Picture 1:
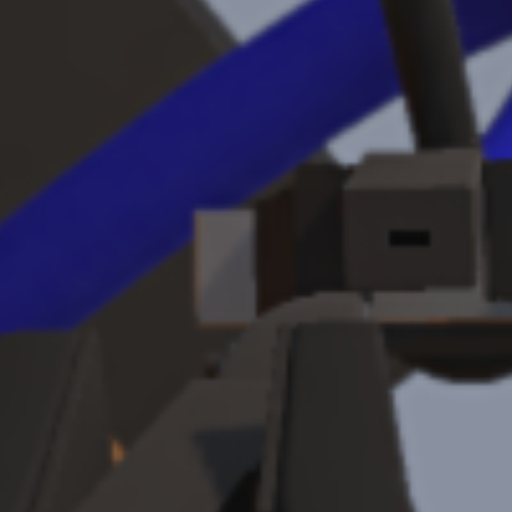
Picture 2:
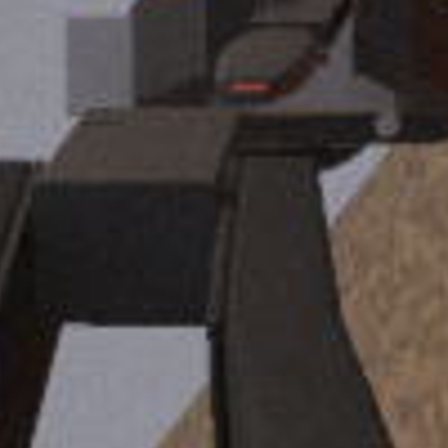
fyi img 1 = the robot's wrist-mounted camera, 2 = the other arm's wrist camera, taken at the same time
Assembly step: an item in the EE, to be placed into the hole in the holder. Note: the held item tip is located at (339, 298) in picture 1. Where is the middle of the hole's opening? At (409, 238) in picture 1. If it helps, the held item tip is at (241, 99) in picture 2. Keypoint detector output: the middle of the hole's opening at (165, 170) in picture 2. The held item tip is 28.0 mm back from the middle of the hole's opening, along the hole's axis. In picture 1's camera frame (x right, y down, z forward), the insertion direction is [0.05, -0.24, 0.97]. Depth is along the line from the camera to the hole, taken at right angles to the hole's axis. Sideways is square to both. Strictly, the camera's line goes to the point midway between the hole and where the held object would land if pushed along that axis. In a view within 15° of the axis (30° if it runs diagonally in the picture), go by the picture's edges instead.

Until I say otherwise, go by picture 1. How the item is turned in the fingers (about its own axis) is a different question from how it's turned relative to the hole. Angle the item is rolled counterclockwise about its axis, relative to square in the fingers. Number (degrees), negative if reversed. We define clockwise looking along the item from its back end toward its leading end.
0
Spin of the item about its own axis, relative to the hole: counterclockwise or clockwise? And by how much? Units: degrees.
0°
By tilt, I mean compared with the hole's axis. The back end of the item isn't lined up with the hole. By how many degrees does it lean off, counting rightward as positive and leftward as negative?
-4°
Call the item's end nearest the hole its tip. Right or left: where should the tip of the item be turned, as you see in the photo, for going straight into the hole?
left
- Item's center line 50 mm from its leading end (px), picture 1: (205, 472)
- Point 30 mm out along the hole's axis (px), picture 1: (385, 302)
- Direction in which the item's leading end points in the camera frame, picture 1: [0.12, -0.26, 0.96]
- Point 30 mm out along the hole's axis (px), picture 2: (201, 94)
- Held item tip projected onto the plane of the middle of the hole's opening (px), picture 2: (215, 170)
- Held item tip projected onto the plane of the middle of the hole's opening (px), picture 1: (368, 239)
